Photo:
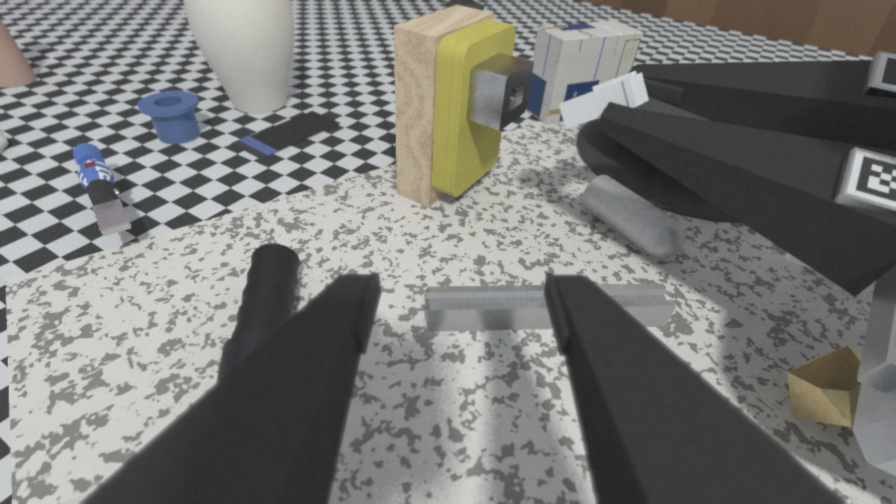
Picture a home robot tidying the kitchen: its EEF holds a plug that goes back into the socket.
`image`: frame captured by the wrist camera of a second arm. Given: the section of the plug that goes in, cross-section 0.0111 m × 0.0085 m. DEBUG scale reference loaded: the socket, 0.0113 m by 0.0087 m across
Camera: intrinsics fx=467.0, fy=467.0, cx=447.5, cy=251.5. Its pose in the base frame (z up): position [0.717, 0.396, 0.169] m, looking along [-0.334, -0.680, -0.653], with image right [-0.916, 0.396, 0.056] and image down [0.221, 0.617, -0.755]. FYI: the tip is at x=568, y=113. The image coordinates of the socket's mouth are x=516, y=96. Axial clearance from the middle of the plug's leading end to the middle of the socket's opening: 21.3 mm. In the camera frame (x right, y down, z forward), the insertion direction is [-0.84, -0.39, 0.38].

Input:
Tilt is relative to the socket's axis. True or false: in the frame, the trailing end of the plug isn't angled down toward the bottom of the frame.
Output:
True
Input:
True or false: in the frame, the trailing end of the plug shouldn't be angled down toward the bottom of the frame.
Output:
False
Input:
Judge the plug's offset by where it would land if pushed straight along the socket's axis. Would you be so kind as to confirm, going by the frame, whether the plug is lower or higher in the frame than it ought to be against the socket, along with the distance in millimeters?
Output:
Lower, 0.7 mm
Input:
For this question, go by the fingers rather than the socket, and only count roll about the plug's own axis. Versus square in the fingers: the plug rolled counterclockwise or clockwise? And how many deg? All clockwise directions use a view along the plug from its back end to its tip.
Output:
clockwise, 23°
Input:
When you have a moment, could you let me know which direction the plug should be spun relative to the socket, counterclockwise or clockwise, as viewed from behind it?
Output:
Counterclockwise
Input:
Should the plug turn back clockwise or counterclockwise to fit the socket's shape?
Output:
counterclockwise
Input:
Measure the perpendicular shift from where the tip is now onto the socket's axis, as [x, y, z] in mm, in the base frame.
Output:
[-1.7, -1.1, -0.1]
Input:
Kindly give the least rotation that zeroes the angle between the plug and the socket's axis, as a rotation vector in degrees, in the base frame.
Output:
[-29, -19, -1]
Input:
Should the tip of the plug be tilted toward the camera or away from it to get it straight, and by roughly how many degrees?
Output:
Toward the camera, 15°
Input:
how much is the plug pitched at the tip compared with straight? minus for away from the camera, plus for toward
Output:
-15°
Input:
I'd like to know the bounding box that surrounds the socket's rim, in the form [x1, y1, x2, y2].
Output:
[508, 80, 525, 112]
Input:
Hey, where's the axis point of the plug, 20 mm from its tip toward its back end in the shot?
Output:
x=624, y=94
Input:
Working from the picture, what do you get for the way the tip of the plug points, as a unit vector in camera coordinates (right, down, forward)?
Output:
[-0.73, 0.11, 0.68]
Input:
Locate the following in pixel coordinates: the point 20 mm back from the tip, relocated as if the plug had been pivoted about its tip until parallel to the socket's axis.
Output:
x=624, y=130
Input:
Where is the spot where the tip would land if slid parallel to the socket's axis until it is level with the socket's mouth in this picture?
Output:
x=514, y=97
